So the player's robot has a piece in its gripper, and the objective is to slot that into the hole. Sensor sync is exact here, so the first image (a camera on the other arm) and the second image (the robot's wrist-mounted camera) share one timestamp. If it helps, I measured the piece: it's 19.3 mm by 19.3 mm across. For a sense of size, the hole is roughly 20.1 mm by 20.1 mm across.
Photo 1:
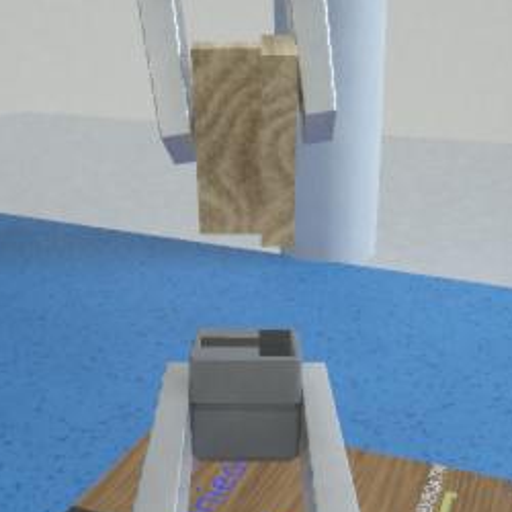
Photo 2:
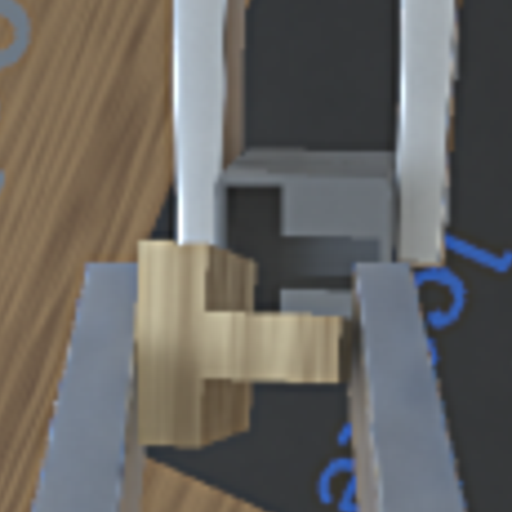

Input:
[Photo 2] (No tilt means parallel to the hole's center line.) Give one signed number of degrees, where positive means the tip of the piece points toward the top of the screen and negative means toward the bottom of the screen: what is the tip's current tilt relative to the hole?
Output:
-15
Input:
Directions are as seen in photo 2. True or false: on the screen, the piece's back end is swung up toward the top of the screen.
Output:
True
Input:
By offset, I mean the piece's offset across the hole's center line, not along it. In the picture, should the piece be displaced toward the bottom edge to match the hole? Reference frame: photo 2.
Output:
No
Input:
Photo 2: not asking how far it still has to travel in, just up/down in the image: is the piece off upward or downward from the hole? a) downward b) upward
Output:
a
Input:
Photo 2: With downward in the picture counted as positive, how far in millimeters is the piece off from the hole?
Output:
+5 mm
